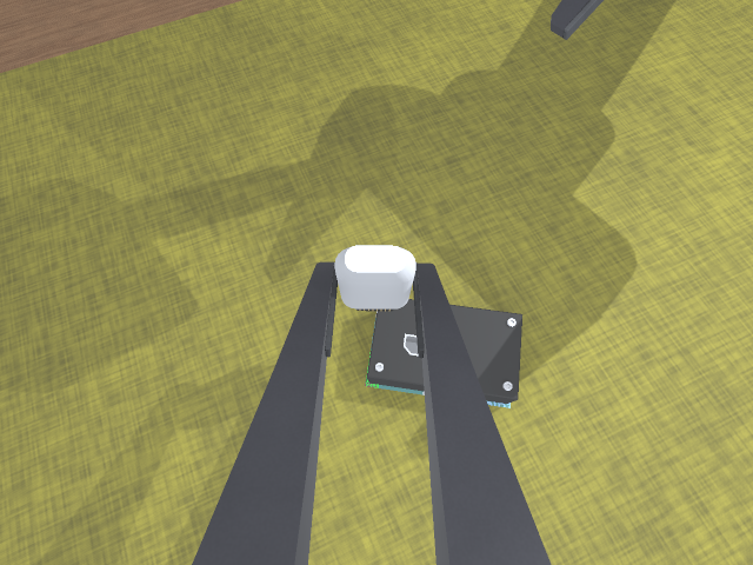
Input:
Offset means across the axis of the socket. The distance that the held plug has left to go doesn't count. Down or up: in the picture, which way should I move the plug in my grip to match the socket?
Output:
down

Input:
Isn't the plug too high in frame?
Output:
Yes

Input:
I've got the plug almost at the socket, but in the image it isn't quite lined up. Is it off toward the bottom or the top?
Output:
top

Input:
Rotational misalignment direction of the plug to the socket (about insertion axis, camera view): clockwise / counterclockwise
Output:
counterclockwise

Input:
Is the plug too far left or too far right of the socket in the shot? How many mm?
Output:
Left, 24.7 mm

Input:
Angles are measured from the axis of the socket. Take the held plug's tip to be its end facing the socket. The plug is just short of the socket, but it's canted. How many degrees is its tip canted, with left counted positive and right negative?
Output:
+2°

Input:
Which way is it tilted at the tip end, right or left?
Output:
left
